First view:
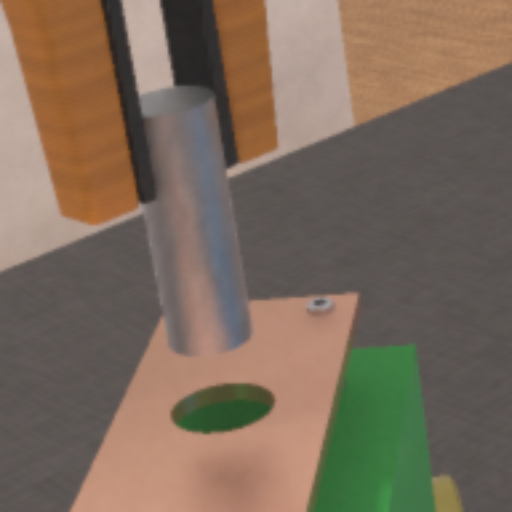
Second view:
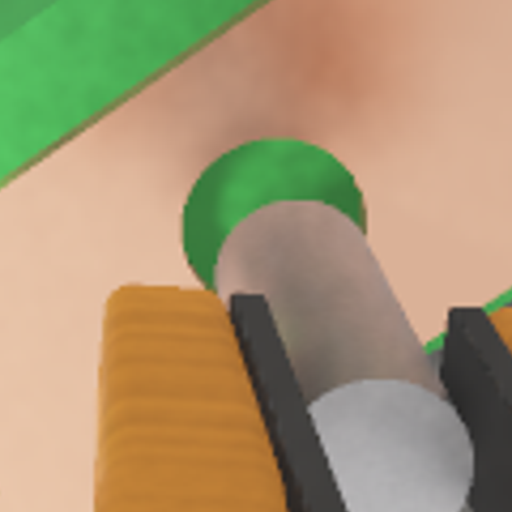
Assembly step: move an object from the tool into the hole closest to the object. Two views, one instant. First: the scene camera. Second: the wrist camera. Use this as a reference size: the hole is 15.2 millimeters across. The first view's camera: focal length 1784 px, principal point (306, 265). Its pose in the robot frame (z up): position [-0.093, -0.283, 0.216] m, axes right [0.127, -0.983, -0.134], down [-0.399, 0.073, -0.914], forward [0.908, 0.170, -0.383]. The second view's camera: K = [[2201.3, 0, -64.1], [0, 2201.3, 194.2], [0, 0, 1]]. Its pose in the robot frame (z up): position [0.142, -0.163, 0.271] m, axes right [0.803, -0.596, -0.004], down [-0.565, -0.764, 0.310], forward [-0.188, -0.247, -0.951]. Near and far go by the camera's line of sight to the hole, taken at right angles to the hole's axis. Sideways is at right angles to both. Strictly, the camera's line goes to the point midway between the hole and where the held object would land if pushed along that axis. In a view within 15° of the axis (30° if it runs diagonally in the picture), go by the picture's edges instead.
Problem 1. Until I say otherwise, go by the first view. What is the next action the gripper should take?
It's lined up and straight, so push it straight in.
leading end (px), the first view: (210, 337)
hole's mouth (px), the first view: (222, 407)
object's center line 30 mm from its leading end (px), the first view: (174, 135)
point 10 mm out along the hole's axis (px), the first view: (212, 344)
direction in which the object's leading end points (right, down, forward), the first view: [0.14, 0.91, 0.39]
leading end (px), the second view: (294, 274)
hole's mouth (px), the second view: (273, 227)
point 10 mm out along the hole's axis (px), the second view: (292, 269)
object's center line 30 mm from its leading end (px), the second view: (361, 436)
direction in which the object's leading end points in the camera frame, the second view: [0.01, -0.31, 0.95]
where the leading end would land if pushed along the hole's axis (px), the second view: (273, 227)
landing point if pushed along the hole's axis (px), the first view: (222, 407)
